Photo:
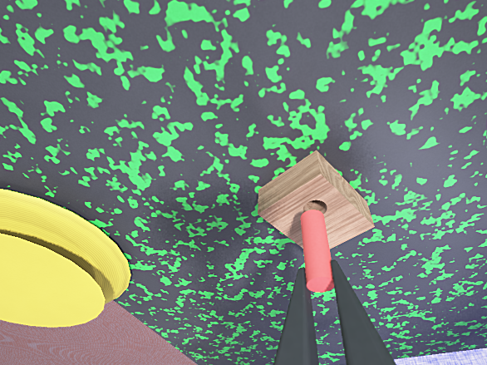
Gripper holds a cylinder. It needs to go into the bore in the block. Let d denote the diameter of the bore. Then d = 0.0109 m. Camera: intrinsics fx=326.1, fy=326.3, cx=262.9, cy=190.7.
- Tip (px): (312, 218)
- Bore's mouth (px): (315, 208)
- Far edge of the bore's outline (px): (316, 216)
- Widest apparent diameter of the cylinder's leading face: 24 px
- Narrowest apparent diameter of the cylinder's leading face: 16 px
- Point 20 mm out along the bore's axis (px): (320, 243)
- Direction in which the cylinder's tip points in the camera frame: [0.02, -0.67, 0.74]
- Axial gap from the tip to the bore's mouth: 9.3 mm
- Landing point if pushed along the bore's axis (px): (310, 203)

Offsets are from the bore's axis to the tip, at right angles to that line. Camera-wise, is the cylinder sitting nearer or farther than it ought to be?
nearer

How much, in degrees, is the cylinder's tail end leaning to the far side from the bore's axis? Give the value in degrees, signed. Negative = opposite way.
0
